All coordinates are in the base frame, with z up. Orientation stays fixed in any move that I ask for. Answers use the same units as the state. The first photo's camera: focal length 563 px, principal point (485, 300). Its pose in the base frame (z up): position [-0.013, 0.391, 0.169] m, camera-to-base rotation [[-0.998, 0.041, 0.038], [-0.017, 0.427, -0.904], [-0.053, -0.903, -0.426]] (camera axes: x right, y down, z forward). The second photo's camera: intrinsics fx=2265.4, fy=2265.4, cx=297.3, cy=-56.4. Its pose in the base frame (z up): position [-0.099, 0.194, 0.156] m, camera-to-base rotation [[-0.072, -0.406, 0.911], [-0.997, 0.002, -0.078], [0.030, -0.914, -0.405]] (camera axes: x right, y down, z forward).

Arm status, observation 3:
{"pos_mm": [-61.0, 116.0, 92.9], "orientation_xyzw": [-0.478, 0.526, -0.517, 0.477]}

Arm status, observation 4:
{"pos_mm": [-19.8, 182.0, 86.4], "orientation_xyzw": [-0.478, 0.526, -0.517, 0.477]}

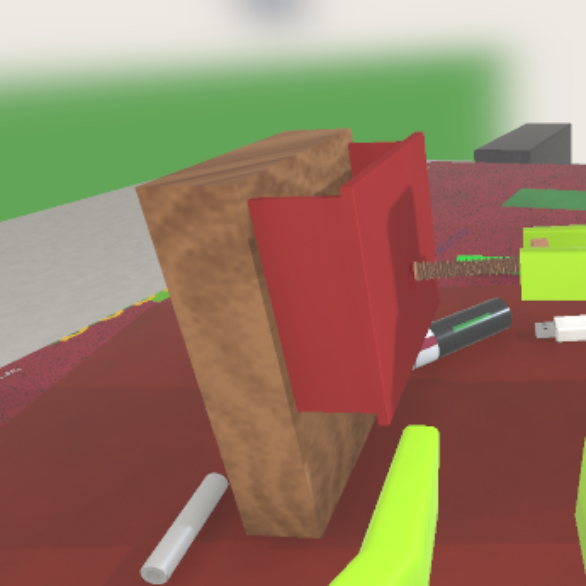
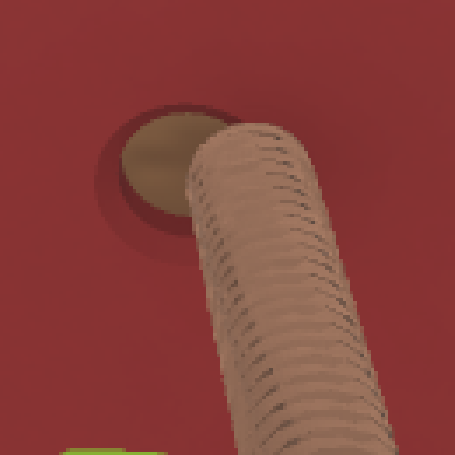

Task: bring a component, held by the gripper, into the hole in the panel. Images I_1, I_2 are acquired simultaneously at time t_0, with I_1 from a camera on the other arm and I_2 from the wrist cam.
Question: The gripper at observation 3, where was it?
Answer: [-61.0, 116.0, 92.9]
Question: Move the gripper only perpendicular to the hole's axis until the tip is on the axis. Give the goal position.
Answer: [-19.5, 185.8, 85.1]
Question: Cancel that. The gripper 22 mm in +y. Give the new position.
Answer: [-19.8, 204.0, 86.4]
